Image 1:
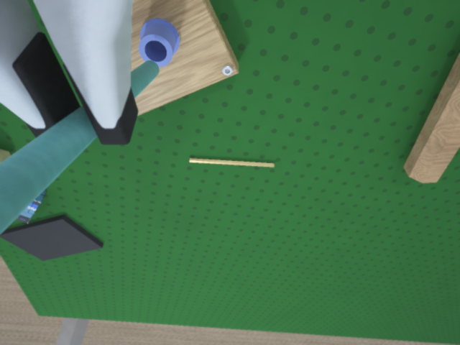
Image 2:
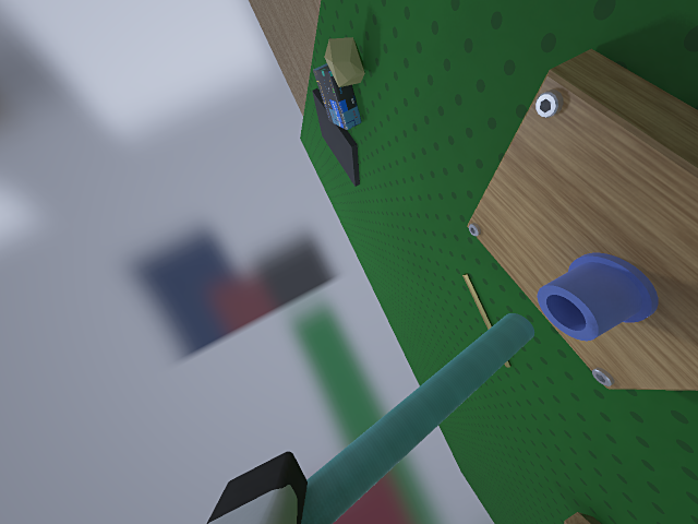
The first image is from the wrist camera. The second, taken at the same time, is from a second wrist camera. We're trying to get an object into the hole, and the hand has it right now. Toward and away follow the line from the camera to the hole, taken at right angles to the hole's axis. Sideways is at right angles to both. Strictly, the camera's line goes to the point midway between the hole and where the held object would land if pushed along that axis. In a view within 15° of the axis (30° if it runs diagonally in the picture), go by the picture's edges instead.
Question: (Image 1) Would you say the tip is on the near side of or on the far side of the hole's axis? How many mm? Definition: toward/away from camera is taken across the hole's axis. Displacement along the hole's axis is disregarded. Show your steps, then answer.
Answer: Image 1: tip at (150, 69), hole at (155, 51)
Image 2: tip at (518, 326), hole at (564, 312)
Let g be the gap along the axis, d the offset away from image 1's camera, and s the offset to the right in image 1
s ≈ 0.6 mm
In image 1 it looks 9.3 mm out along the axis: 0.47 g + 0.88 d = 9.3
In image 2 it looks 11.8 mm out along the axis: 0.84 g + 0.29 d + 0.45 s = 11.8
Solving: g = 12.4 mm, d = 4.0 mm
=> Far side, 4.0 mm

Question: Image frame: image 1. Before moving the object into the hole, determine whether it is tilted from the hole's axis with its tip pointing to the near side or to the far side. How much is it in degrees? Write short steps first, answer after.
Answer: Tip at (150, 69)
50 mm back along its center line: (120, 95)
If it were straight, that would be at (129, 130)
The difference has a component of 25.8 px to the near side
At about 1.97 px/mm, that's 25.8 / 1.97 = 13.1 mm
Its tail end leans asin(13.1 / 50) = 15° that way, so its tip points to the far side
=> Far side, 15°

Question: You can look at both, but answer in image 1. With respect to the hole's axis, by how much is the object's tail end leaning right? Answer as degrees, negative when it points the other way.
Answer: -8

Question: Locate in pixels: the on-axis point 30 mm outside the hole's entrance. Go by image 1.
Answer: (145, 80)

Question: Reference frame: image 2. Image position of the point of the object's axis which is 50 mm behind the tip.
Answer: (394, 435)

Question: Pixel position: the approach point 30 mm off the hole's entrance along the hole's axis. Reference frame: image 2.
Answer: (478, 363)

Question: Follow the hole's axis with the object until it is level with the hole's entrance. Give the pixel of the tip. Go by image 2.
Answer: (552, 306)

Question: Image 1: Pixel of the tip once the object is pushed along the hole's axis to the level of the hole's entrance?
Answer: (154, 58)

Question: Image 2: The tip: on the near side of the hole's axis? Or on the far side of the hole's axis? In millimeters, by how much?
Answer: Far side, 2.7 mm

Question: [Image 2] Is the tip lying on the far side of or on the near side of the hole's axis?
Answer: Far side
